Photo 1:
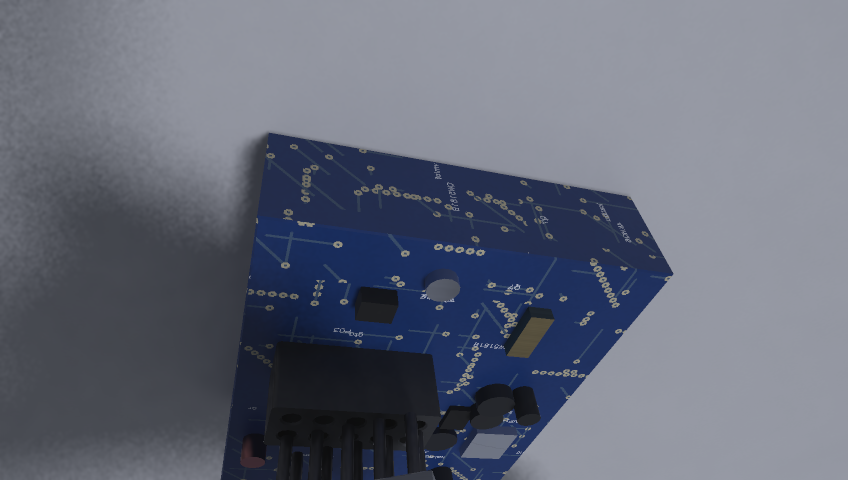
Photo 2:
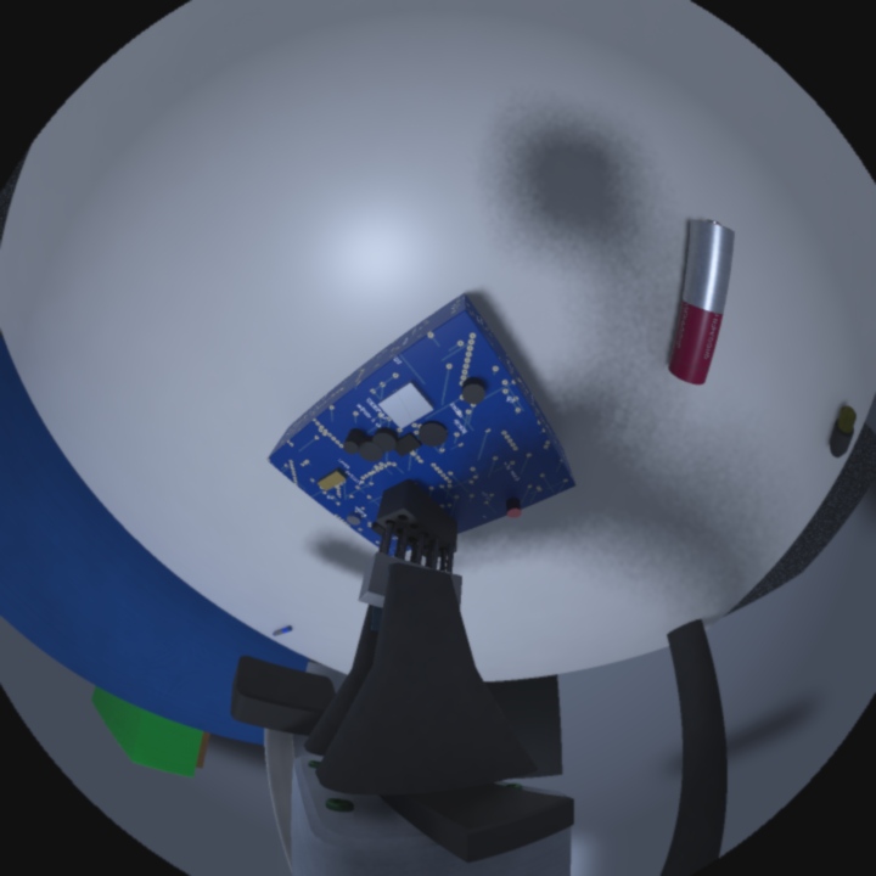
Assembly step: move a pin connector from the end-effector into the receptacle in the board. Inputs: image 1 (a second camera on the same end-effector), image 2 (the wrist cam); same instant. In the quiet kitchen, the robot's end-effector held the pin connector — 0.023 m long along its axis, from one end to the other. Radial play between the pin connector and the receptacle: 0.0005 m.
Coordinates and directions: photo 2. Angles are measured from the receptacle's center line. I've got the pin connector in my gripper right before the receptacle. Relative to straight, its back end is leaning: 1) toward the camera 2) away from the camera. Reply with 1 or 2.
2
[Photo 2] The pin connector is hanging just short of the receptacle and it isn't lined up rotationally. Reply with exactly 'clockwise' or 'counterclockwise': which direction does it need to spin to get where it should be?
clockwise
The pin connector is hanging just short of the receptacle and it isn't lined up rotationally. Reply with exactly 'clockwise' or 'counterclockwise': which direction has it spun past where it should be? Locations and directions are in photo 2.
counterclockwise
